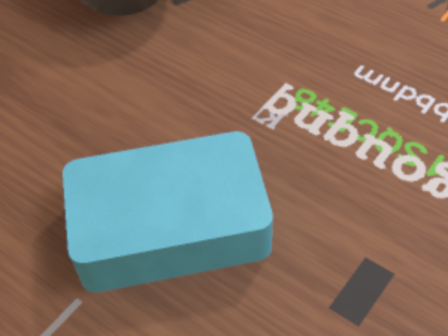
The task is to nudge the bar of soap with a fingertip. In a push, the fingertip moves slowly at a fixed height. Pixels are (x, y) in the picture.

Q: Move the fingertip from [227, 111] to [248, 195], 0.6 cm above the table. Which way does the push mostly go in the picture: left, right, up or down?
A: down

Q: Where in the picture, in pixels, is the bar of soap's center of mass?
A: [168, 209]

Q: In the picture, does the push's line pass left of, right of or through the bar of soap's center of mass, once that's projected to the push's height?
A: Right of it

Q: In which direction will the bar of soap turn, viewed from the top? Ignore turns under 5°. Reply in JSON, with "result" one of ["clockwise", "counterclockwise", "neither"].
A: {"result": "clockwise"}
